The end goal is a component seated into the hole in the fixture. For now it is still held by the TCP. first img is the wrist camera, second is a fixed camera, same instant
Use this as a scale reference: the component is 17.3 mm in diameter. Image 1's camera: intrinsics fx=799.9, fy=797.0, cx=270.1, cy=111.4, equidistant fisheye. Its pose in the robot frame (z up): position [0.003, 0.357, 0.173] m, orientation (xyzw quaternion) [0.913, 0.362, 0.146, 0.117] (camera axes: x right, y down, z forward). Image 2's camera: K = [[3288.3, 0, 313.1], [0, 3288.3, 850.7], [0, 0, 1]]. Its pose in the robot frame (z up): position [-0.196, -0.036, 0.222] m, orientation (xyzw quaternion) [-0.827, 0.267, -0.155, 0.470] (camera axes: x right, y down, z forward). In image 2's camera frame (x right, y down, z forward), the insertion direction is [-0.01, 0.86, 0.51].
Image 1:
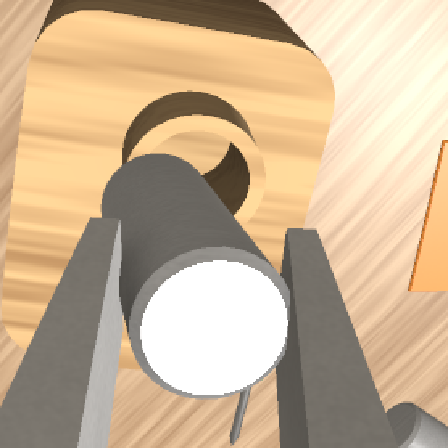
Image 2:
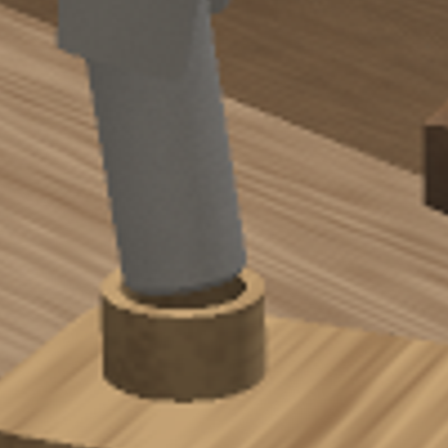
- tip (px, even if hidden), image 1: [155, 205]
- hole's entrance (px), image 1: [195, 182]
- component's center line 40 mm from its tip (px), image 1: [201, 302]
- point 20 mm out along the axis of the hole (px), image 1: [209, 240]
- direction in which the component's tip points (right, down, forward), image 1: [-0.26, -0.15, 0.95]
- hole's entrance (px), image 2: [182, 286]
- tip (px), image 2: [186, 279]
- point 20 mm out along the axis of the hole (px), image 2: [180, 148]
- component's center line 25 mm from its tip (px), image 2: [157, 98]
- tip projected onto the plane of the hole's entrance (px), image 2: [186, 304]
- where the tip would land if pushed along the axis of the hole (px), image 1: [154, 195]

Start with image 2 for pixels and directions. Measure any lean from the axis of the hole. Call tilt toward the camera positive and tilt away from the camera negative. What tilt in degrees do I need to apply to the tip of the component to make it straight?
-6.7°

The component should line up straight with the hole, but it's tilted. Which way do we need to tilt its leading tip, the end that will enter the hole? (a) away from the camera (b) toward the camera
a

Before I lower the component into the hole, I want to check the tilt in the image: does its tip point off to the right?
Yes

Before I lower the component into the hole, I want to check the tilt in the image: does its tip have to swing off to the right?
No

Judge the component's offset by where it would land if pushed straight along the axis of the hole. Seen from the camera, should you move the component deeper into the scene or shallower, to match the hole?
Deeper

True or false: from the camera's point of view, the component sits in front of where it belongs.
True
